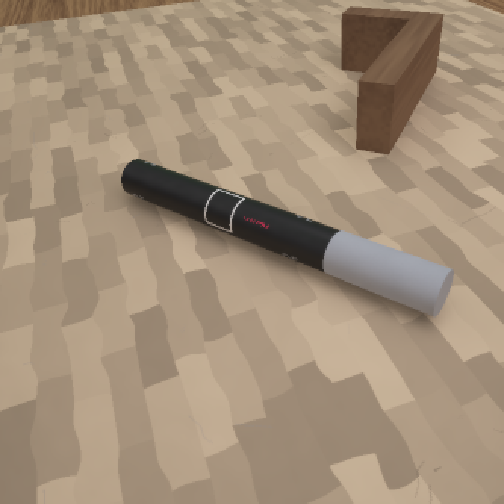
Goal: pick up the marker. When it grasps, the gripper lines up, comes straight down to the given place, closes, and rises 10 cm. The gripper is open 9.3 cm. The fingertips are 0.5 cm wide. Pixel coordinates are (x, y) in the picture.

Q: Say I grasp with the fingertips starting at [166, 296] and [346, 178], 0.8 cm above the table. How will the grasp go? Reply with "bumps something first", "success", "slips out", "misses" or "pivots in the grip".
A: success
